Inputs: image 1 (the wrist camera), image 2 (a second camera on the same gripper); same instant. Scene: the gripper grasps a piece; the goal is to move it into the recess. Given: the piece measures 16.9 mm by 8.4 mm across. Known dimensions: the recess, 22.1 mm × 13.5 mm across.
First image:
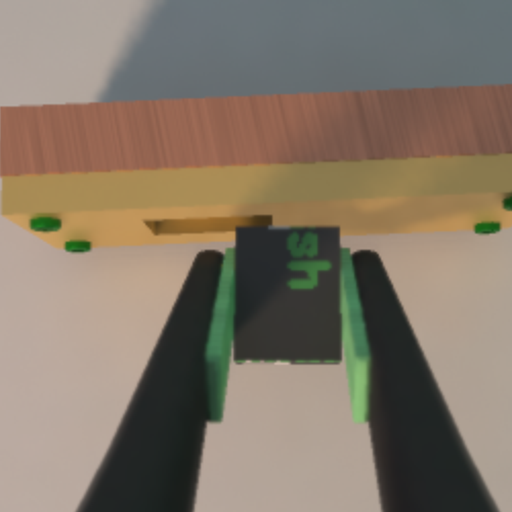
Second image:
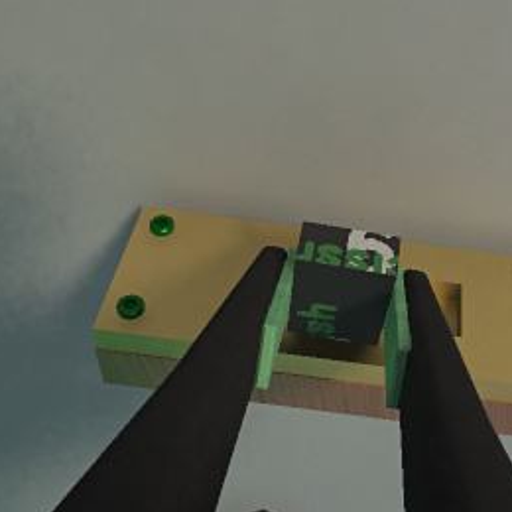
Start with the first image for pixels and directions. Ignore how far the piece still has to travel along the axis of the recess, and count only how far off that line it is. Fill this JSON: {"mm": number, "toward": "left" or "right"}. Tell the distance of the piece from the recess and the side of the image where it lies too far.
{"mm": 13.2, "toward": "right"}

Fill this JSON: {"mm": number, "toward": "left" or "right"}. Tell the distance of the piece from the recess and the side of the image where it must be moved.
{"mm": 13.2, "toward": "left"}

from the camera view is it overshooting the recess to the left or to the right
to the right

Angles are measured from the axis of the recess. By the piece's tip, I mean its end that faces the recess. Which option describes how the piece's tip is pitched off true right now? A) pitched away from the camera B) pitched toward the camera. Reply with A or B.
A

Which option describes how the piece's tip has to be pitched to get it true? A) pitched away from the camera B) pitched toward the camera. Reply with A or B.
B

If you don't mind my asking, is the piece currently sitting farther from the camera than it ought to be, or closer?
closer

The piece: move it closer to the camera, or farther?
Farther

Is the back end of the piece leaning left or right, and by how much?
Left, 2.7°

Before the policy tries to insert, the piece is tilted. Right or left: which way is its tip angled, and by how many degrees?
Right, 2.7 degrees
